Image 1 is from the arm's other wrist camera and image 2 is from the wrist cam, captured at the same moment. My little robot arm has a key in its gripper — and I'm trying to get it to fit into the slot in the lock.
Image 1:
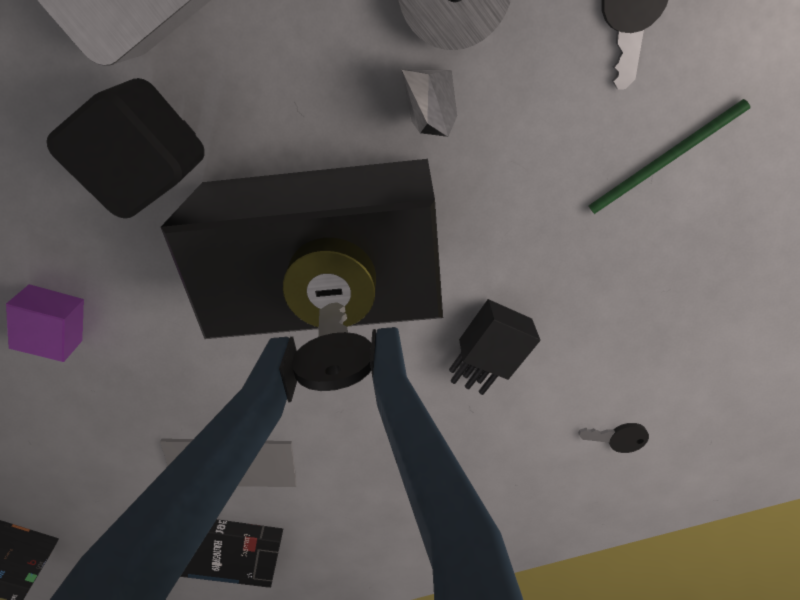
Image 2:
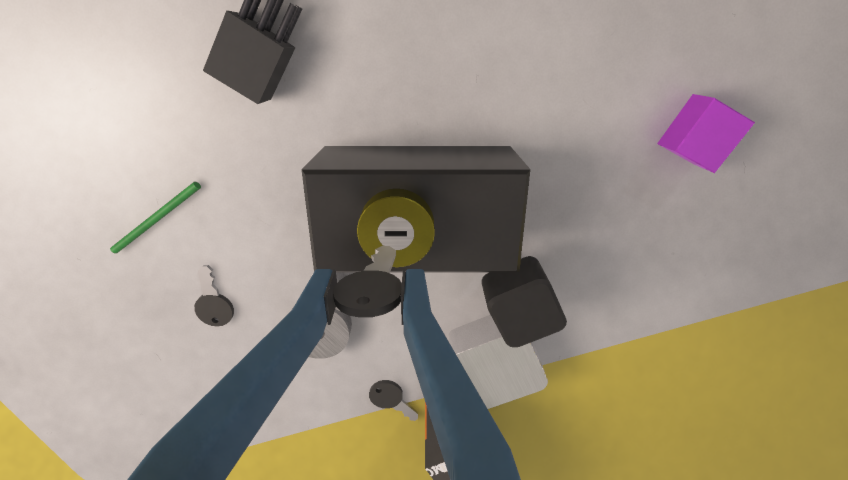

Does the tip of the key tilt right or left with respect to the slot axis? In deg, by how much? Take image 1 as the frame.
Left, 5°
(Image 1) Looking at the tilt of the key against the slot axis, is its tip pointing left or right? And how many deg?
Left, 5°
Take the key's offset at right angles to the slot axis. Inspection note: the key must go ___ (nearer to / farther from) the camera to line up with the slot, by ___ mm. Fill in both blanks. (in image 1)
Farther from, 2.3 mm
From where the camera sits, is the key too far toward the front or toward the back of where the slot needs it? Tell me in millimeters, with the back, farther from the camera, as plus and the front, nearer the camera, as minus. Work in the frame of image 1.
-2.3 mm
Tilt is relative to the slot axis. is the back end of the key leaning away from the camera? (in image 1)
no
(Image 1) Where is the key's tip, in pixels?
(333, 305)
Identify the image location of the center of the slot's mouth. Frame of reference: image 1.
(328, 292)
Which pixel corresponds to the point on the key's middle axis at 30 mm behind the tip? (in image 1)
(333, 362)
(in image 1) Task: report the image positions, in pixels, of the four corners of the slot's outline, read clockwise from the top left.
(314, 290), (341, 288), (342, 294), (316, 296)
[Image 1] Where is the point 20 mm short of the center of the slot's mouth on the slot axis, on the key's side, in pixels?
(321, 328)
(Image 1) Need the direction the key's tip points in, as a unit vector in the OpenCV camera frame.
[-0.12, -0.48, 0.87]
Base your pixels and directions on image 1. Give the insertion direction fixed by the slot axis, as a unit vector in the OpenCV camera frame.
[-0.01, -0.54, 0.84]
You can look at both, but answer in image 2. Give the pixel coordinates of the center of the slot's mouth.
(395, 233)
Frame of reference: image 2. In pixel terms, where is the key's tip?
(386, 248)
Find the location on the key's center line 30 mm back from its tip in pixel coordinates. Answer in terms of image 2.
(367, 294)
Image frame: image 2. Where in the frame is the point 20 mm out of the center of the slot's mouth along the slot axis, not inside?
(392, 256)
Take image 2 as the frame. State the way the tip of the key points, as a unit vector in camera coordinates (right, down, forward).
[0.11, -0.46, 0.88]
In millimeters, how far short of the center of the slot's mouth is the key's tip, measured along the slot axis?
10.3 mm
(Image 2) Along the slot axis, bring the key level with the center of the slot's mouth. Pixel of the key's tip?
(388, 236)
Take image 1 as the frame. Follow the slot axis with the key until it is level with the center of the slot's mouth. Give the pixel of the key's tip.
(337, 288)
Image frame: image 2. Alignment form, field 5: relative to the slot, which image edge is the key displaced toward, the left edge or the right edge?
Left edge
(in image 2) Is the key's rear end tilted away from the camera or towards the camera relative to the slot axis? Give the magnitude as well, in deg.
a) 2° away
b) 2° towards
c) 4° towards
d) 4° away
d
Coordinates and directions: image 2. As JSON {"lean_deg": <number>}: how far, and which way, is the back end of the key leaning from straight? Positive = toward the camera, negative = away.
{"lean_deg": -4}
